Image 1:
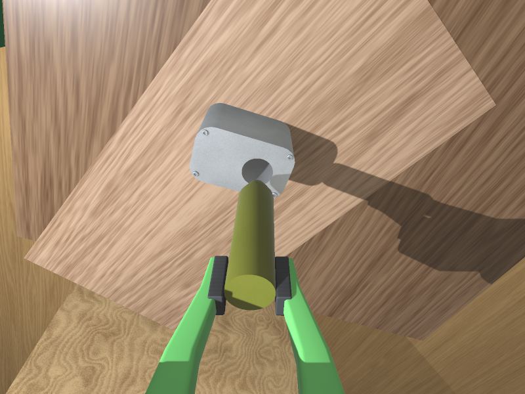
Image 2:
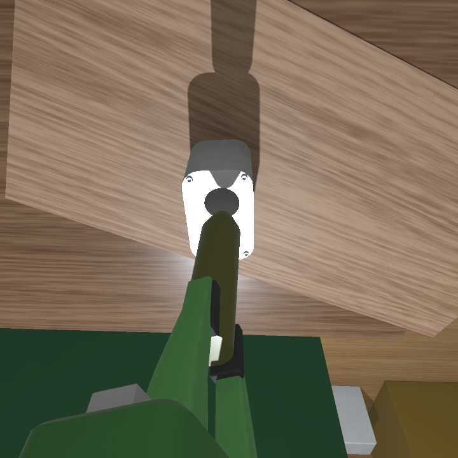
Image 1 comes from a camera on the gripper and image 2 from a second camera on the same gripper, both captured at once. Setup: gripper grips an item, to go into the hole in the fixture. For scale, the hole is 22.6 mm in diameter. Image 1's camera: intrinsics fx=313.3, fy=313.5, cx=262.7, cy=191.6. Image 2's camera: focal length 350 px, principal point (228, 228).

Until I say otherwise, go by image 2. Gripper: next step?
Swing the item's back end 2.3° to the right, pivoting on its leading end. Move the item 1.0 mm to the left. Then push it straight in.
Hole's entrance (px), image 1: (257, 172)
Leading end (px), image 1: (256, 187)
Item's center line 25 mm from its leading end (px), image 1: (255, 208)
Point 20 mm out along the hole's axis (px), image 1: (256, 187)
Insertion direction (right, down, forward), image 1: [0.01, -0.56, 0.83]
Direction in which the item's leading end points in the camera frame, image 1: [0.02, -0.52, 0.85]
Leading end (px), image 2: (222, 218)
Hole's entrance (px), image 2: (221, 203)
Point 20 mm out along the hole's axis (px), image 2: (220, 221)
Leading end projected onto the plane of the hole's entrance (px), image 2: (223, 202)
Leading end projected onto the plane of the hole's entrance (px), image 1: (257, 173)
